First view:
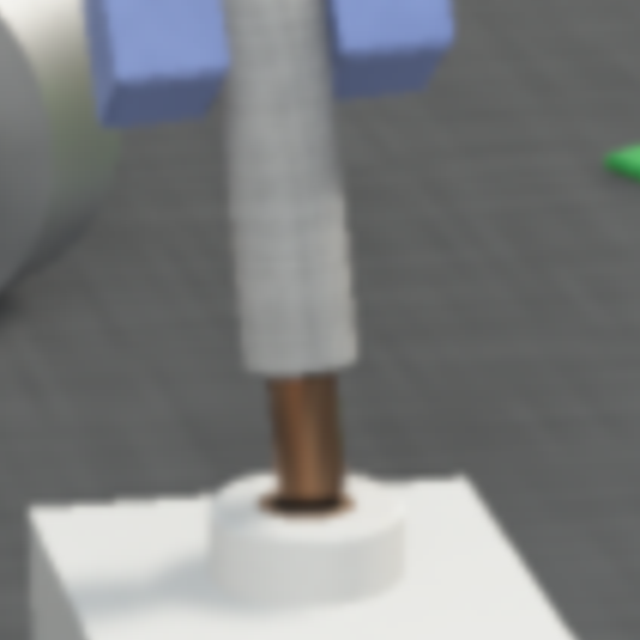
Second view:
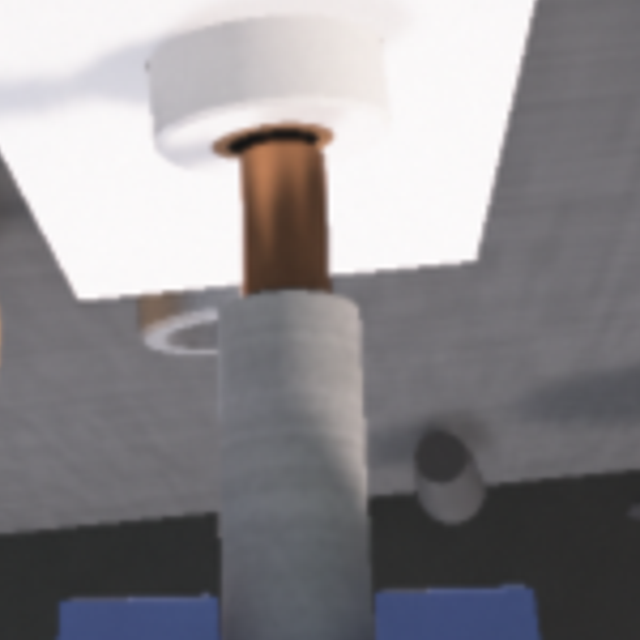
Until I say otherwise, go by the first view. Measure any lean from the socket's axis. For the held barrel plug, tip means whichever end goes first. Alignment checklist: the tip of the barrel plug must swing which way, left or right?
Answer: left
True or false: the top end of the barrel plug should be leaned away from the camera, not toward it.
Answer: False
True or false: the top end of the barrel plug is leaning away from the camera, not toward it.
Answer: True
